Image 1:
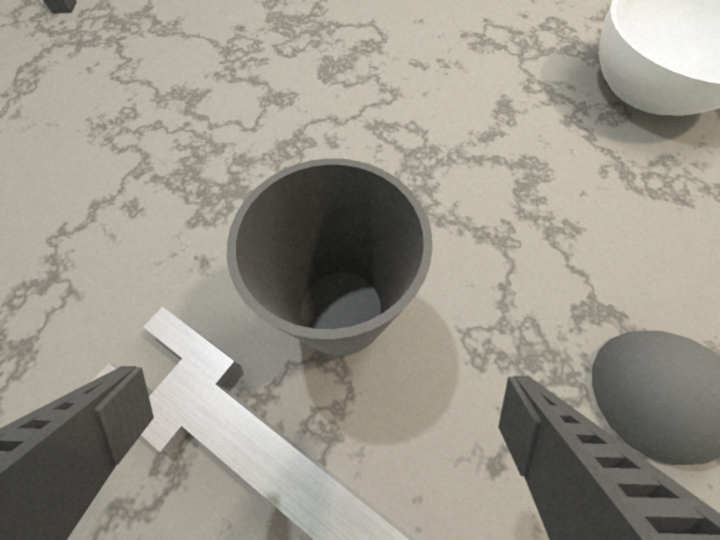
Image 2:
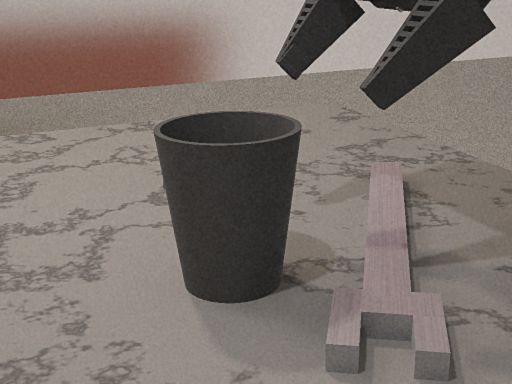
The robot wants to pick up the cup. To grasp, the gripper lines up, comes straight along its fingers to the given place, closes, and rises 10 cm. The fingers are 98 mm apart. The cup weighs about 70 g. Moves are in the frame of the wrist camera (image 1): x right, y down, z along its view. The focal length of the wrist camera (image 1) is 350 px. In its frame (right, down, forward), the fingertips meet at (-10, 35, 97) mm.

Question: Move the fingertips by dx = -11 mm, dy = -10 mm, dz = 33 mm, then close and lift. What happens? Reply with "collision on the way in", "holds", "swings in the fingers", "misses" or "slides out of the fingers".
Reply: slides out of the fingers
